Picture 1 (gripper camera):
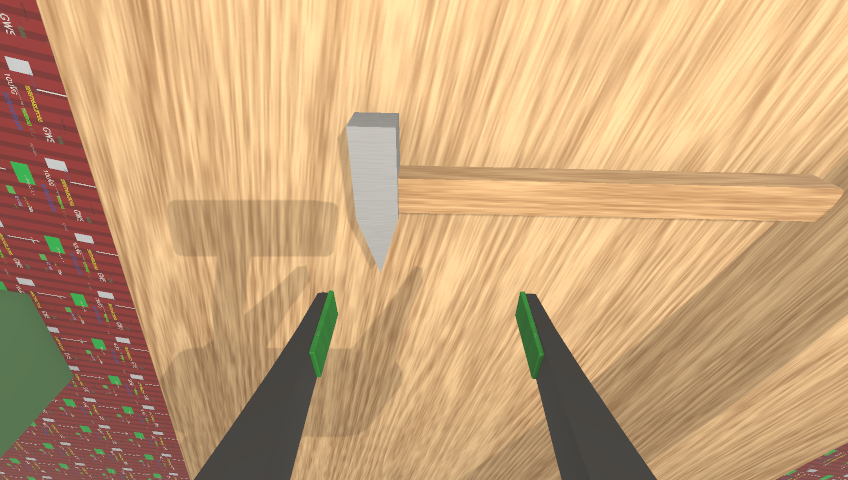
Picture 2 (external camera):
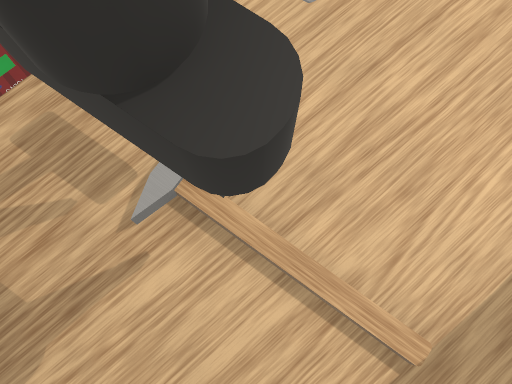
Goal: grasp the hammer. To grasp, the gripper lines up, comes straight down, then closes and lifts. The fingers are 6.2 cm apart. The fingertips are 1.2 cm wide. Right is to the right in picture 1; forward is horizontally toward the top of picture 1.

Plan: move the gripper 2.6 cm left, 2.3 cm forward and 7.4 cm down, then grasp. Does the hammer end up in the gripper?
Yes.

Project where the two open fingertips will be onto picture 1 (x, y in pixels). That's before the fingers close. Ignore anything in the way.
(308, 154) and (438, 155)

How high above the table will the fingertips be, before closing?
1.9 cm

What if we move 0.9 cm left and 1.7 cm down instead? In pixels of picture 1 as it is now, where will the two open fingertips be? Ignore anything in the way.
(320, 269) and (483, 270)

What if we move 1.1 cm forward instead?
(331, 277) and (522, 278)
